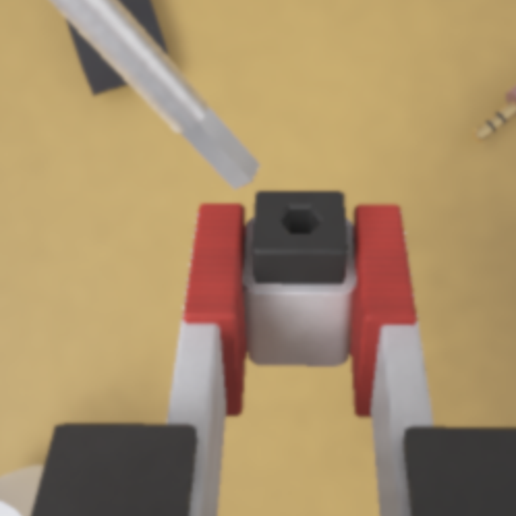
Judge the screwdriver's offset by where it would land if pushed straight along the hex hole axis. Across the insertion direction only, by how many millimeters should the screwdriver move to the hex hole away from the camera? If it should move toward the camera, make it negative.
+6.8 mm
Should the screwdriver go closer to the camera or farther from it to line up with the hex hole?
Farther
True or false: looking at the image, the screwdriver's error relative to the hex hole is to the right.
False
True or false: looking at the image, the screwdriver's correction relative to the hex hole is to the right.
True
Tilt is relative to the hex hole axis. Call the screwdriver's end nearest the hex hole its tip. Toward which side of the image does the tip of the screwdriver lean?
Right
